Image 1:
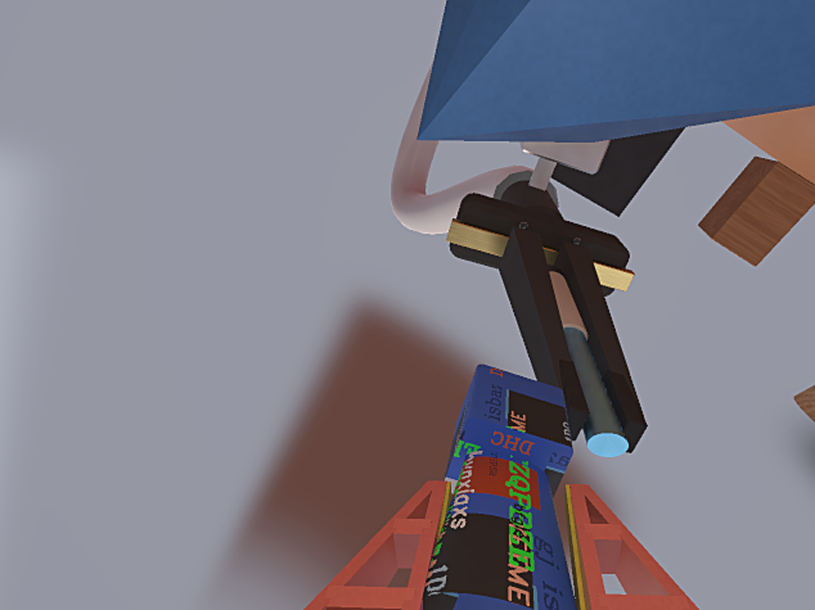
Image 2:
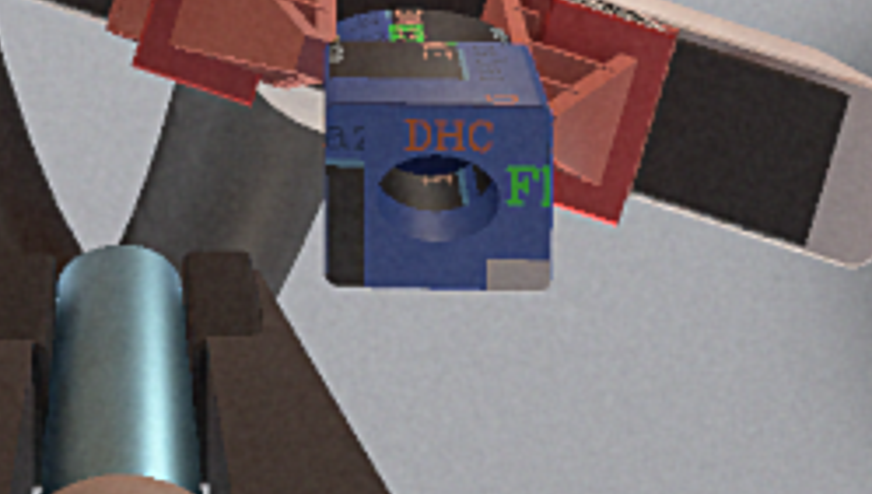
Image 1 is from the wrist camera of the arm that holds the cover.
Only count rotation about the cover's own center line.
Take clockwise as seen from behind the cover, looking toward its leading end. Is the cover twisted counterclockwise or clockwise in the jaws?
Clockwise
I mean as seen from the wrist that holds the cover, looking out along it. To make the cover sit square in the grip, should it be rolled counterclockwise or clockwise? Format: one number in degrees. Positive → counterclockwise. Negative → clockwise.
18
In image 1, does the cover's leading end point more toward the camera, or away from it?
Away
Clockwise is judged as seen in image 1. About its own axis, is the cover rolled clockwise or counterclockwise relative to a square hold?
Clockwise
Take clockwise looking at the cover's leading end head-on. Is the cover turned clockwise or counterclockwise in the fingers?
Counterclockwise
